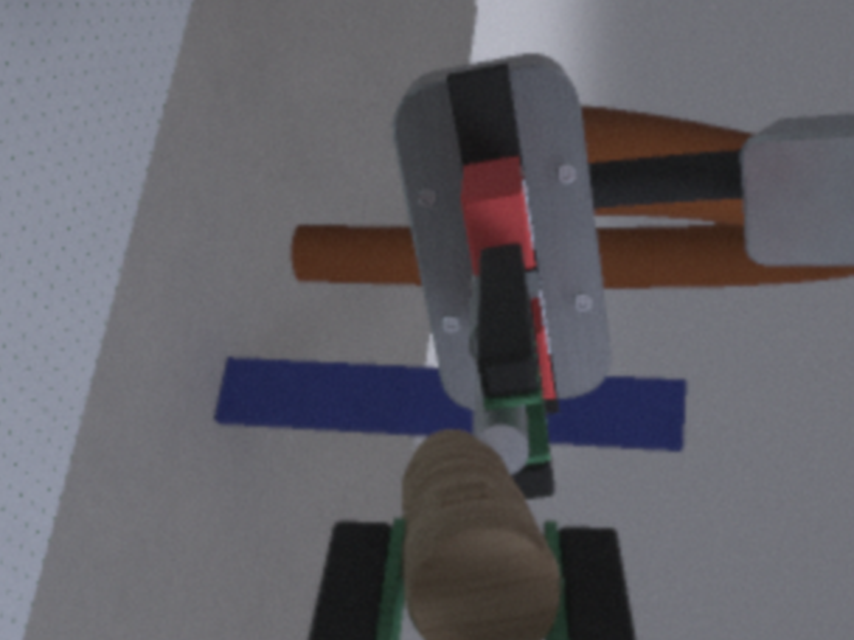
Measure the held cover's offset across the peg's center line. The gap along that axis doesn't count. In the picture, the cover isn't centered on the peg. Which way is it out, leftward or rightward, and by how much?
Leftward, 7.8 mm

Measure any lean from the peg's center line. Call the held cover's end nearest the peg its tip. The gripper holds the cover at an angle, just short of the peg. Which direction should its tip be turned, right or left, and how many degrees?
Right, 5 degrees

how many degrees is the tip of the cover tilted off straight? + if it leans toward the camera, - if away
-13°

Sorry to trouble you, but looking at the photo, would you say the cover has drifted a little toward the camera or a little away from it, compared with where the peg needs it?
away
